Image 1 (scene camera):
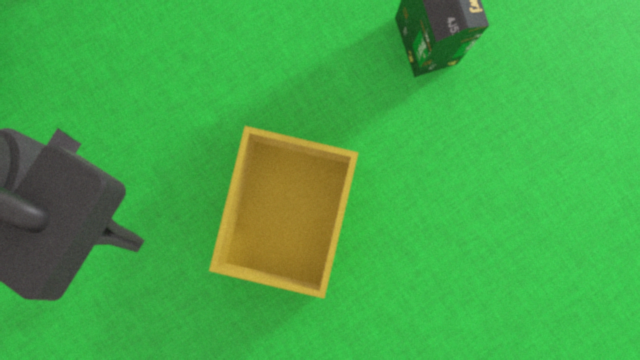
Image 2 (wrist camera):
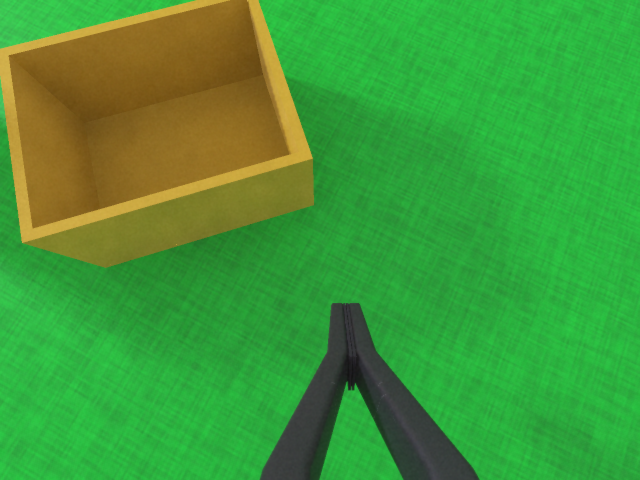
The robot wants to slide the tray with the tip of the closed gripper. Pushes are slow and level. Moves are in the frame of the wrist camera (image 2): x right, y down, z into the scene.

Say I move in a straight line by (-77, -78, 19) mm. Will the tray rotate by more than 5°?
No.

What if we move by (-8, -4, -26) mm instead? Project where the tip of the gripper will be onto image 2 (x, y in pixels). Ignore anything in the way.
(323, 324)

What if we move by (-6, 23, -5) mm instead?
(328, 388)

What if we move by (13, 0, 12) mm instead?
(376, 311)

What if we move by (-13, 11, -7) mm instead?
(308, 353)

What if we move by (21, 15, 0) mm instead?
(402, 359)

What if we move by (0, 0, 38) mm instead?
(339, 300)

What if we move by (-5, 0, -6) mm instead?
(332, 321)
